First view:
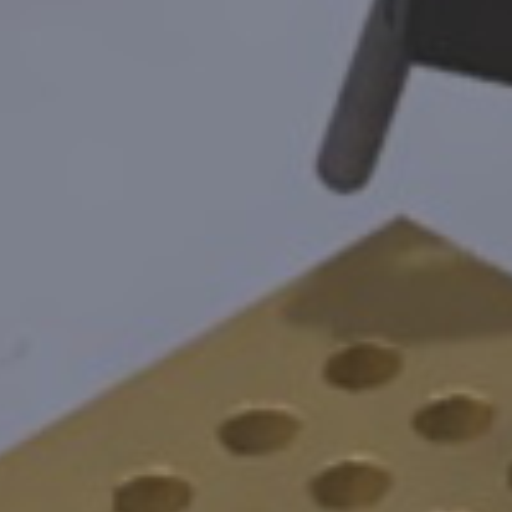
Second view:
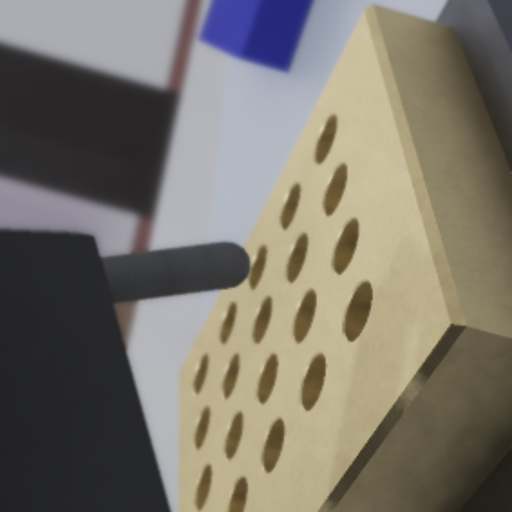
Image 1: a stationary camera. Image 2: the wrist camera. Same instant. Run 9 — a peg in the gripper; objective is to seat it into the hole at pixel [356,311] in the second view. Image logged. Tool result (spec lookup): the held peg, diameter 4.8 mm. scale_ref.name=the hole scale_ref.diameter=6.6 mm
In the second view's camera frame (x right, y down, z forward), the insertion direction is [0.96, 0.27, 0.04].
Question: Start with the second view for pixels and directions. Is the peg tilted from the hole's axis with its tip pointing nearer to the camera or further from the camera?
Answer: Further
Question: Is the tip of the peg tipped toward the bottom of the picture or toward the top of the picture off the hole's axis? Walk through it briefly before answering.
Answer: Tip at x=248, y=262
10 mm back along its center line: x=153, y=274
If it were straight, that would be at x=152, y=235
The difference has a component of 37.0 px toward the bottom of the picture
At about 10.08 px/mm, that's 37.0 / 10.08 = 3.7 mm
Its back end leans asin(3.7 / 10) = 22° that way, so its tip points toward the top of the picture
Final answer: Up
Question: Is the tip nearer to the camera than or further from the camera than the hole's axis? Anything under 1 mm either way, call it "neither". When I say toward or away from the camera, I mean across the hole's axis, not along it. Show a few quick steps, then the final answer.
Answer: The second view: tip at x=248, y=262, hole at x=356, y=311
The first view: tip at x=336, y=188, hole at x=362, y=365
Let g be the gap along the axis, d the offset away from the second view's camera, and s the offset downward in the second view
s ≈ -1.8 mm
In the second view it looks 11.3 mm out along the axis: 0.93 g + 0.36 d = 11.3
In the first view it looks 14.8 mm out along the axis: 0.8 g - 0.57 d - 0.17 s = 14.8
Solving: g = 14.3 mm, d = -5.4 mm
Final answer: Nearer
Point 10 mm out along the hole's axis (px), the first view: x=349, y=268
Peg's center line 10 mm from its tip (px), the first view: x=372, y=87
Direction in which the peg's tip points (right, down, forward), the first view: [-0.38, 0.84, 0.38]
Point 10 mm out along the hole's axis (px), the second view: x=266, y=286
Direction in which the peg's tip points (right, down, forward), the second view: [0.98, -0.12, 0.18]
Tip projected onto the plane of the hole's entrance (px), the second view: x=381, y=299
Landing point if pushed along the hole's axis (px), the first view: x=354, y=324
